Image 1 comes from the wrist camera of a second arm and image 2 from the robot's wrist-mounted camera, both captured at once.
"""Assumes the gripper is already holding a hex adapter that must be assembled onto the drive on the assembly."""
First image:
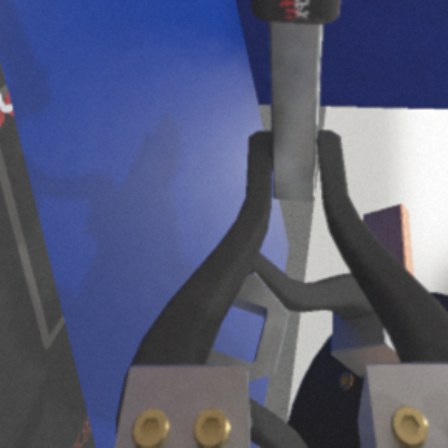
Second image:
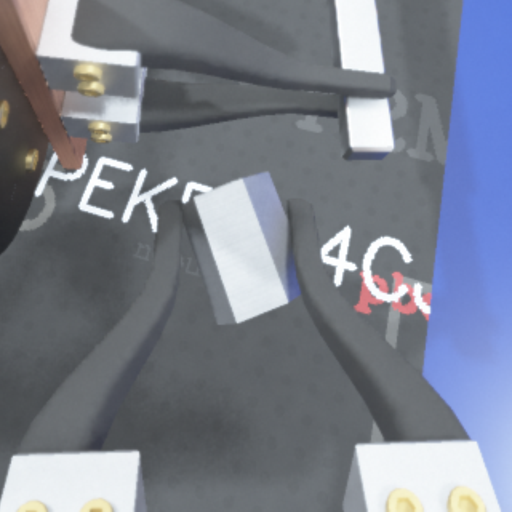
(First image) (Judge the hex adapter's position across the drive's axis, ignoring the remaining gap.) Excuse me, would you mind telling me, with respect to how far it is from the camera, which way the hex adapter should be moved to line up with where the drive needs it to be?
Farther from the camera
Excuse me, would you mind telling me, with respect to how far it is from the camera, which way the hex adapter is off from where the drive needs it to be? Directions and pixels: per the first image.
Too near the camera
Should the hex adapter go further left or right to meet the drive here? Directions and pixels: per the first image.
right
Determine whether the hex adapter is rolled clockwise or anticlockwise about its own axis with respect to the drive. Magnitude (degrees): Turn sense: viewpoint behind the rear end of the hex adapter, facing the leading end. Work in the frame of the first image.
Anticlockwise, 9 degrees
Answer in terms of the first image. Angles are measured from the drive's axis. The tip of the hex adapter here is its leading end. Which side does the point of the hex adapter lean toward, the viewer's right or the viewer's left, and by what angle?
The viewer's right, 3°
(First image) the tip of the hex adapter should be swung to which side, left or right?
left
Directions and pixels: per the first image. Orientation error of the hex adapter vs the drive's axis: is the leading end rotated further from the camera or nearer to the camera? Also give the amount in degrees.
Nearer, 21 degrees
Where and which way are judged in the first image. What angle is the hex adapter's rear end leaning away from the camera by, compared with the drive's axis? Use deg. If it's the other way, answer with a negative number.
21
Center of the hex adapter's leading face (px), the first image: (238, 327)
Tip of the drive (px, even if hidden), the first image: (294, 185)
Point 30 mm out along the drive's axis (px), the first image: (293, 253)
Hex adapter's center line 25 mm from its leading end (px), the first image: (239, 333)
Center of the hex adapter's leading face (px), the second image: (223, 188)
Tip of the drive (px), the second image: (368, 155)
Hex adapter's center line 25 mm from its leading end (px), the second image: (265, 304)
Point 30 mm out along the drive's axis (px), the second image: (385, 311)
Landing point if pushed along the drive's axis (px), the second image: (222, 166)
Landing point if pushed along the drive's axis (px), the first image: (237, 316)
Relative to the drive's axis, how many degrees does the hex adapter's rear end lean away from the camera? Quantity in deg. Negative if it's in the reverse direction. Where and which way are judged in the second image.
9
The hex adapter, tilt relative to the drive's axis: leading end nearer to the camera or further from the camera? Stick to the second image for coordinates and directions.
Nearer
